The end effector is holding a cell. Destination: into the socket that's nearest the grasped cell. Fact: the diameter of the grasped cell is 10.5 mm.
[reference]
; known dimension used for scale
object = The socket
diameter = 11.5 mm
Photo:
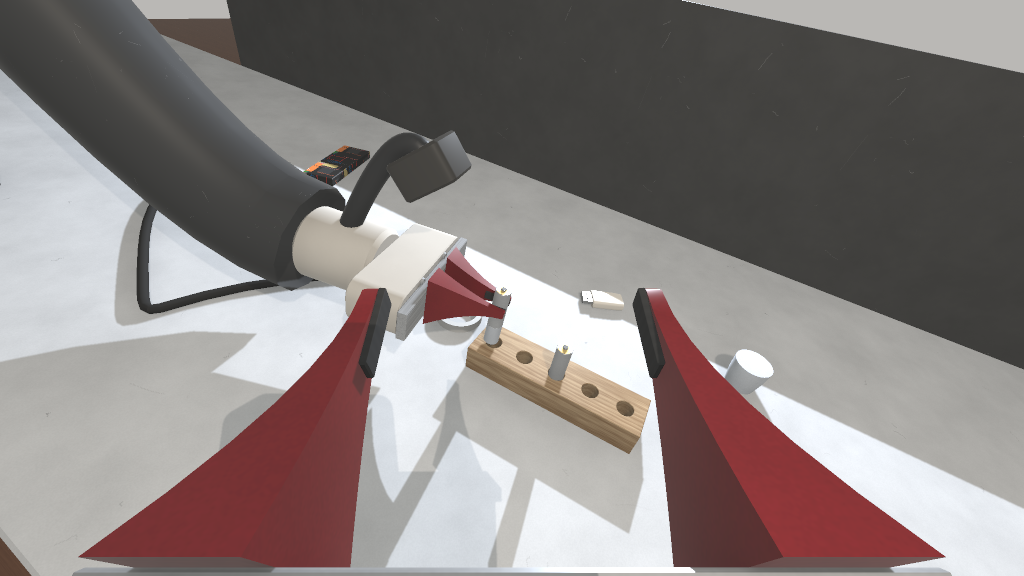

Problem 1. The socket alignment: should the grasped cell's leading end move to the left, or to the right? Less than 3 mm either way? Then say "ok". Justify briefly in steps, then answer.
Tip at (490, 339), socket at (493, 341)
Gap along the axis ≈ 2.9 mm
Pushed straight in, it lands at (490, 342)
Its miss has a component of 3.4 px to the left
Scale that way ≈ 1.42 px/mm
Offset = 3.4 / 1.42 = 2.4 mm
Answer: ok
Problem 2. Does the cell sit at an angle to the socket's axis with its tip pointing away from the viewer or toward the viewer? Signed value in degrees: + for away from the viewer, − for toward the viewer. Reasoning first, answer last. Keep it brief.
If it were straight, the cell would be seen about 44° from end-on
It's seen about 47° from end-on
Its top leans 47 - 44 = 3° away from the viewer, so its tip points toward the viewer
Answer: -3
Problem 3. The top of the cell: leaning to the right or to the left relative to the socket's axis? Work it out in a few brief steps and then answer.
Tip at (490, 339)
30 mm back along its center line: (499, 306)
If it were straight, that would be at (496, 307)
The difference has a component of 2.5 px to the right
At about 1.53 px/mm, that's 2.5 / 1.53 = 1.6 mm
Its top leans asin(1.6 / 30) = 3° that way, so its tip points to the left
Answer: right
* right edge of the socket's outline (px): (501, 343)
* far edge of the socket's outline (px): (494, 335)
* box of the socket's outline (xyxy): [485, 335, 501, 347]
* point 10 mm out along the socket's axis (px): (495, 331)
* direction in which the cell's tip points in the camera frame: [-0.22, 0.79, 0.58]
